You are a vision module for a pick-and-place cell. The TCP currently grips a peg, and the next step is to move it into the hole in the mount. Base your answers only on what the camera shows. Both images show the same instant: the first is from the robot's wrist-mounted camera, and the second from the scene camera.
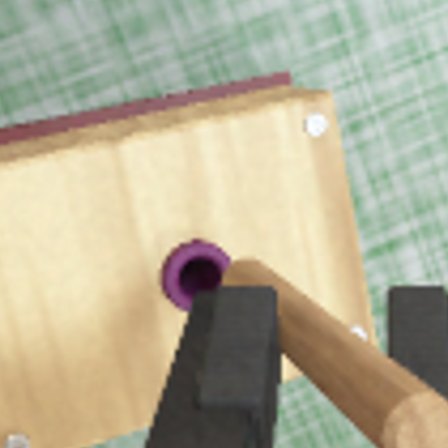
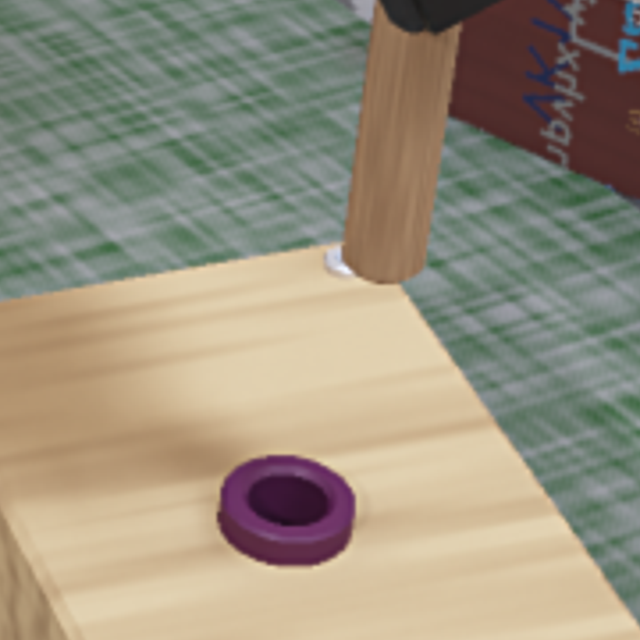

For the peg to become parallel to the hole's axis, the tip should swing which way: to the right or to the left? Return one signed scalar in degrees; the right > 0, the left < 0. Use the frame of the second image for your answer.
-0.7
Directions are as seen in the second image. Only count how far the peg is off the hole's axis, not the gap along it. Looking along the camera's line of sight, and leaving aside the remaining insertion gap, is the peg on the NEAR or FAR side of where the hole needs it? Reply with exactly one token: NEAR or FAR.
FAR
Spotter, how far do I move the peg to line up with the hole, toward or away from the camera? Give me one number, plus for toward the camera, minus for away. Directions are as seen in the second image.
+2 mm
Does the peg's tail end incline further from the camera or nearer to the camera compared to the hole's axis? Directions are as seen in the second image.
further
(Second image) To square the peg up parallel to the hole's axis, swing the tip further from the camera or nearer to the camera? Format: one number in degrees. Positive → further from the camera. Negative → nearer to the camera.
+2.8
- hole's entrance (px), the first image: (201, 279)
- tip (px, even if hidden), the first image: (244, 280)
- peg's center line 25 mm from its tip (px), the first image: (287, 317)
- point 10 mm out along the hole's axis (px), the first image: (214, 290)
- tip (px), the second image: (381, 267)
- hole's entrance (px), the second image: (288, 495)
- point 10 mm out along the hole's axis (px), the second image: (299, 422)
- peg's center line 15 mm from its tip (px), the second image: (399, 140)
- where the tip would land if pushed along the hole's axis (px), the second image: (346, 491)
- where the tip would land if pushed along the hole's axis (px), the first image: (199, 248)
